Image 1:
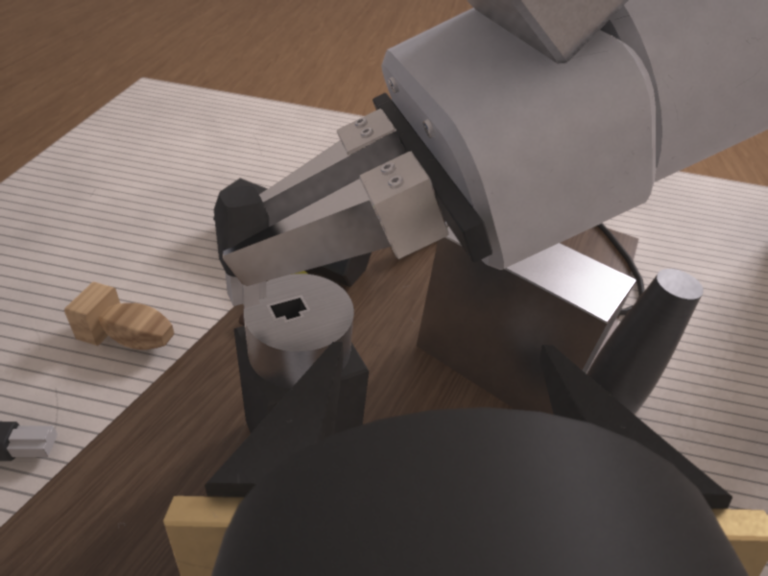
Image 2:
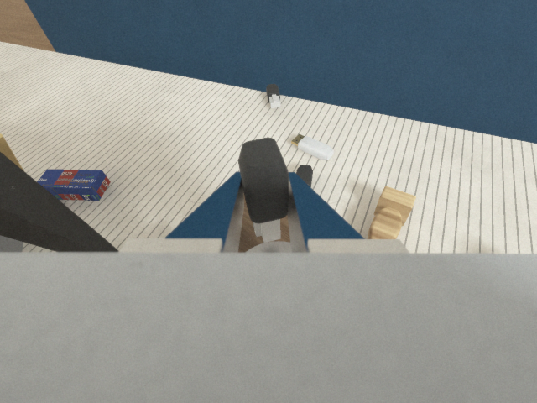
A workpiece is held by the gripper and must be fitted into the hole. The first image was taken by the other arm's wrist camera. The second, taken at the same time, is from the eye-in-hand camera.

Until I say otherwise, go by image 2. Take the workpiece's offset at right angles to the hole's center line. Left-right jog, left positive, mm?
-3 mm

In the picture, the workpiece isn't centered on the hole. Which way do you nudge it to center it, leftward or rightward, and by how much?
Rightward, 3 mm

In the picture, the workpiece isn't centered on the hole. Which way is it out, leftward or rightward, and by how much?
Leftward, 3 mm

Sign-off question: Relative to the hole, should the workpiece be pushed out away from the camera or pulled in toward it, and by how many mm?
In toward the camera, 15 mm

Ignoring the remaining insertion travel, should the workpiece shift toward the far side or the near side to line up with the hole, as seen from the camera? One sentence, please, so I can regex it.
It should shift toward the near side.

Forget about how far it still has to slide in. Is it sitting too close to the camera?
No
